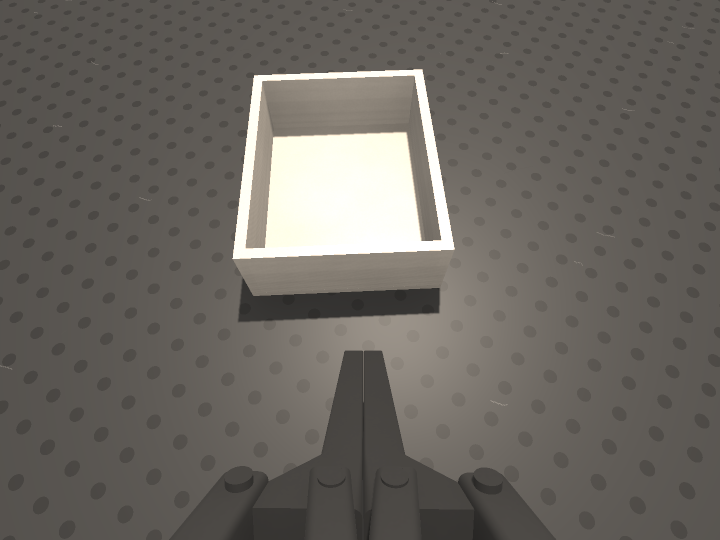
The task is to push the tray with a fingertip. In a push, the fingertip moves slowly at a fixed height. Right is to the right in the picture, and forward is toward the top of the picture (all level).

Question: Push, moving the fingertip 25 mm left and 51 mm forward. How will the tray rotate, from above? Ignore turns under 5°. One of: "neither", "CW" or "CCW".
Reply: CW

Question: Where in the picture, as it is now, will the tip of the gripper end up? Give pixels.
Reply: (296, 248)
